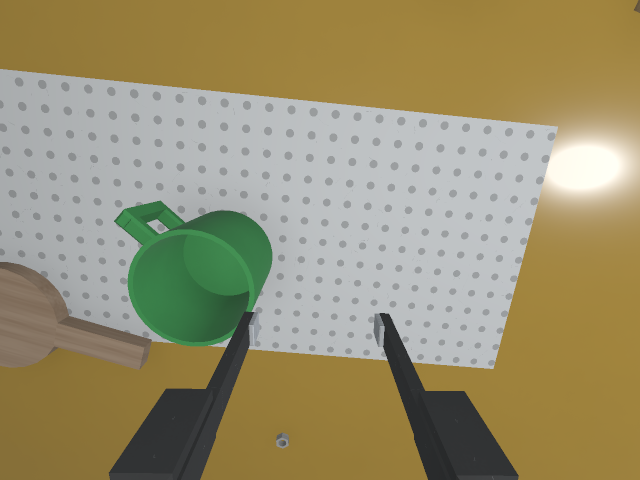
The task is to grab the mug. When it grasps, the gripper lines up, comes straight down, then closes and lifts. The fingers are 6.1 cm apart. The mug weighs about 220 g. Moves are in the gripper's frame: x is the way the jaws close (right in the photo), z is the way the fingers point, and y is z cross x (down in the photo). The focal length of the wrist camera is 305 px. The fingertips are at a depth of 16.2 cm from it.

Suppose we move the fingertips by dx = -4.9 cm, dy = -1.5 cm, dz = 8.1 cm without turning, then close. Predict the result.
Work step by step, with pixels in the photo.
Open fingertips: [215, 251] and [293, 252]
Their height above the table: 4.6 cm
Way in: clear.
The fingers overlap it by 3.6 cm from their tips.
Width at the pads: 0.8 cm
Once gripped, the pads press on it head-on.
Weight: about 220 g
Center of mass: [209, 262], 4.3 cm horizontally from the middle of where it's gripped
The pads can hold that.
Answer: It's held firmly, and lifts cleanly.

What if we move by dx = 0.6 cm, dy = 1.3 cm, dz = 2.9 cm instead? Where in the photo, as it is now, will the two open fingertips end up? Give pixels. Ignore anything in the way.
[277, 317] and [373, 318]

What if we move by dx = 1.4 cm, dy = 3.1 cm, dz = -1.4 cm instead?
[282, 391] and [401, 392]

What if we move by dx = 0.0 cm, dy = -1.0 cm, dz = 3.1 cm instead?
[268, 281] and [366, 283]

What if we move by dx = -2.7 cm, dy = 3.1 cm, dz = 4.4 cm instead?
[233, 329] and [321, 330]
